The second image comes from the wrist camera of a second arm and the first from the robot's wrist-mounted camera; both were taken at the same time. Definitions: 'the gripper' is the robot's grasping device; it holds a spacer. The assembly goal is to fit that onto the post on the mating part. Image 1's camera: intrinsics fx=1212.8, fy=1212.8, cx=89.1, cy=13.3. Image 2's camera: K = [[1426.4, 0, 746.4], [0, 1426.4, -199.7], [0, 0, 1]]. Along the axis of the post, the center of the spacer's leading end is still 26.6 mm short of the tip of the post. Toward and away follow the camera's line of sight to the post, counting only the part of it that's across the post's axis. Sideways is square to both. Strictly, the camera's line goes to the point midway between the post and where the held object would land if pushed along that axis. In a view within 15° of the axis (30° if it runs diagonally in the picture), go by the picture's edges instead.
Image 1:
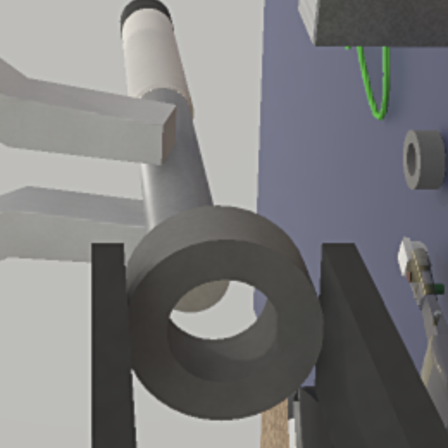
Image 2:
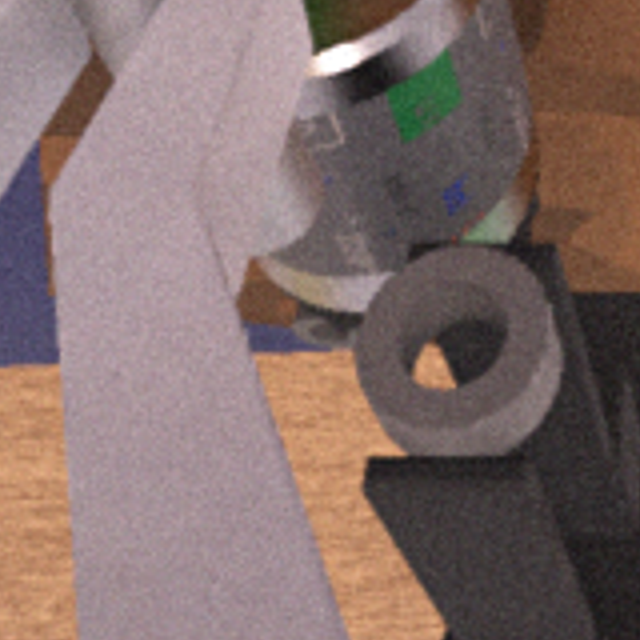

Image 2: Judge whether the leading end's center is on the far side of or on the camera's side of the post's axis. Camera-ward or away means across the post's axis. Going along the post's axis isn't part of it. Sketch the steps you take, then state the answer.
Image 2: leading end at (452, 334), post at (266, 201)
Image 1: leading end at (214, 291), post at (190, 276)
Let g be the gap along the axis, d the offset away from image 2's camera, and s the offset to the right in image 2
s ≈ 9.7 mm
In image 2 it looks 21.0 mm out along the axis: 0.58 g - 0.82 d + 0.05 s = 21.0
In image 1 it looks 1.9 mm out along the axis: 0.45 g + 0.62 d - 0.64 s = 1.9
Solving: g = 26.6 mm, d = -6.2 mm
Answer: Camera's side
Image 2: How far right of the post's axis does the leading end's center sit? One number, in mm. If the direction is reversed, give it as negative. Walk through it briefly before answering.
Leading end at (452, 334), post at (266, 201)
Gap along the axis ≈ 26.6 mm
Pushed straight on, it lands at (396, 199)
Its miss has a component of 118.8 px right
Scale that way ≈ 12.19 px/mm
Offset = 118.8 / 12.19 = 9.7 mm
Answer: 9.7
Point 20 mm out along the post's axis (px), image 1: (205, 357)
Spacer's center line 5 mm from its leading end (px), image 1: (219, 314)
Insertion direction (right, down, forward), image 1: [0.00, -0.25, 0.97]
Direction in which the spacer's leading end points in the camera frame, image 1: [0.00, -0.25, 0.97]
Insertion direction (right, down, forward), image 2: [-0.04, -0.71, -0.71]
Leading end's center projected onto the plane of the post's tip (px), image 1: (193, 193)
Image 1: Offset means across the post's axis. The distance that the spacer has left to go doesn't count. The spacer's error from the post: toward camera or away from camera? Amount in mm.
Toward camera, 11.4 mm.
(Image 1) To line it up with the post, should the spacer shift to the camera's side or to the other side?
the other side
